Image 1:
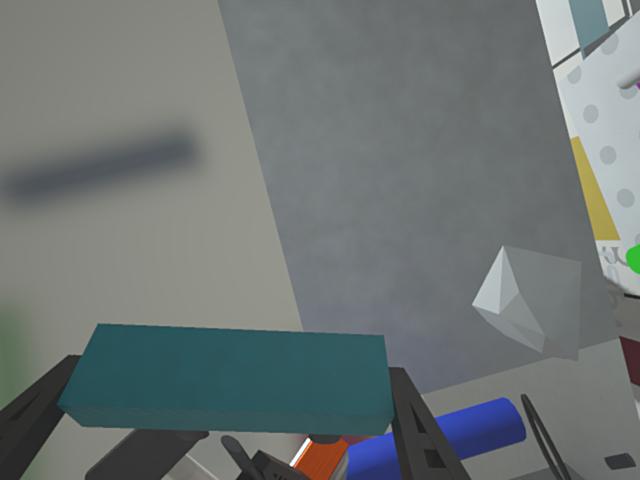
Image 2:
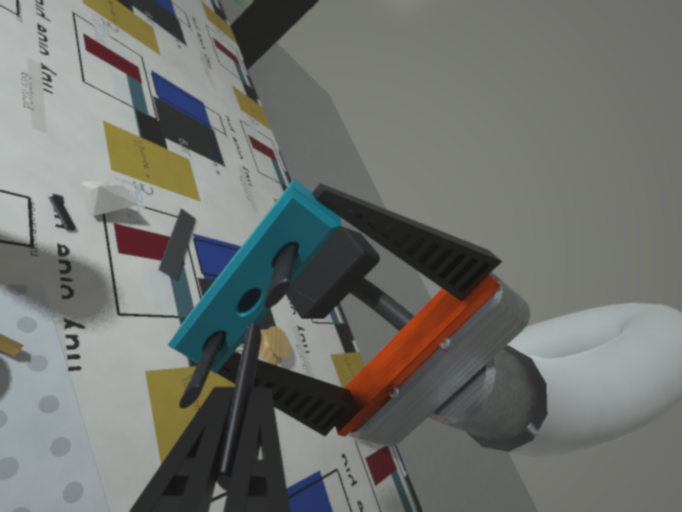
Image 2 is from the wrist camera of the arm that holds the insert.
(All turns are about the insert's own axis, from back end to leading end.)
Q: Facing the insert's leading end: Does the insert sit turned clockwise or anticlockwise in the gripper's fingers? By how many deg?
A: 0 deg
